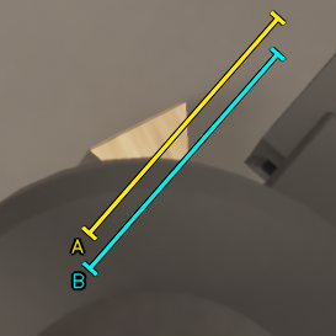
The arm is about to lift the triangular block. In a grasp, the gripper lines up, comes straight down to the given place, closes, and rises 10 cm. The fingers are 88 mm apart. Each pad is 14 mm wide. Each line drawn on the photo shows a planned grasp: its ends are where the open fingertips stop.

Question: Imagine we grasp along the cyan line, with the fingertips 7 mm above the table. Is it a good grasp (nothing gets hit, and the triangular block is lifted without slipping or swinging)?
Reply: Yes.
